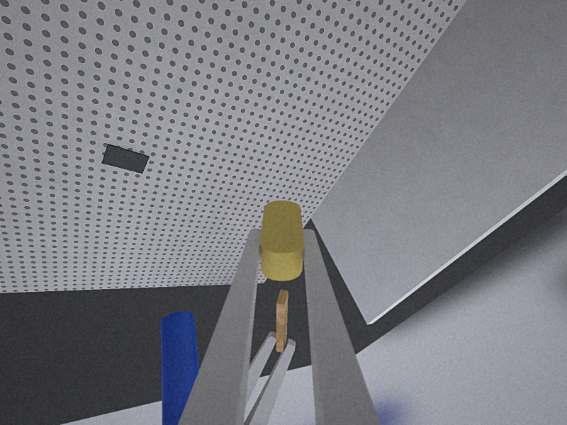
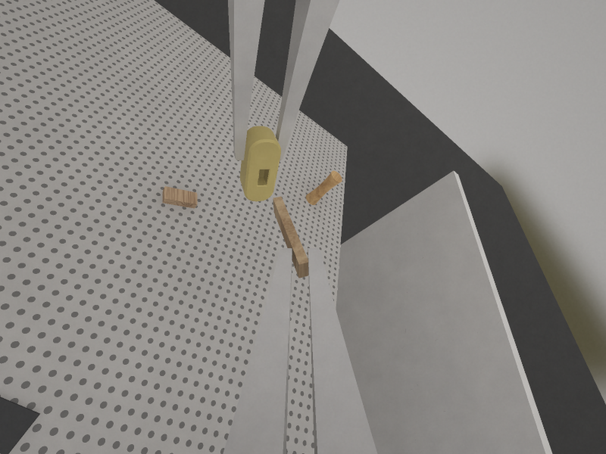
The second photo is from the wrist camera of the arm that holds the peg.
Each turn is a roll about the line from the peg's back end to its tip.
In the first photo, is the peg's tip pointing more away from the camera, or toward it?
Toward

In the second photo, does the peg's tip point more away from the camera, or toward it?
Away
